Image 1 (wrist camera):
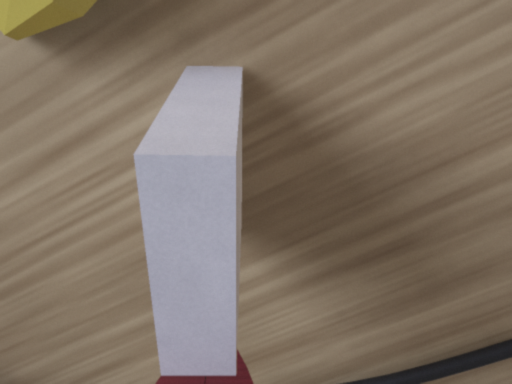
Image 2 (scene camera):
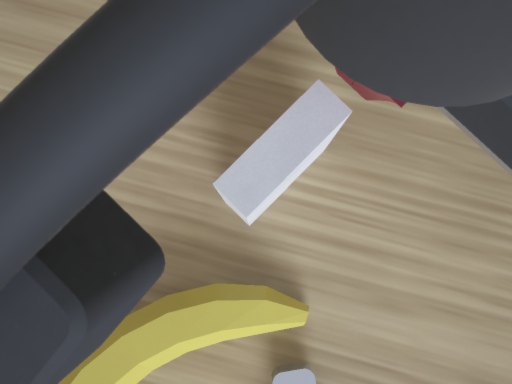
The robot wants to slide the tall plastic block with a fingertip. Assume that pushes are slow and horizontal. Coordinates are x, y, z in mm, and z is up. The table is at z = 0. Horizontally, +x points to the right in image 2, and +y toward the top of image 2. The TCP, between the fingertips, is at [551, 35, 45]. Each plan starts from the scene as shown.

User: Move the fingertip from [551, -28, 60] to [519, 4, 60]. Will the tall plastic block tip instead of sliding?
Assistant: Yes

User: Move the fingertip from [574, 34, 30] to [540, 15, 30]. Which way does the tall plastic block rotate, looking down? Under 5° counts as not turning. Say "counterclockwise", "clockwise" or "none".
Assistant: none

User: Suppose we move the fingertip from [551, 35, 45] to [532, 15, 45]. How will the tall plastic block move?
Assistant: It slides along with almost no turn.
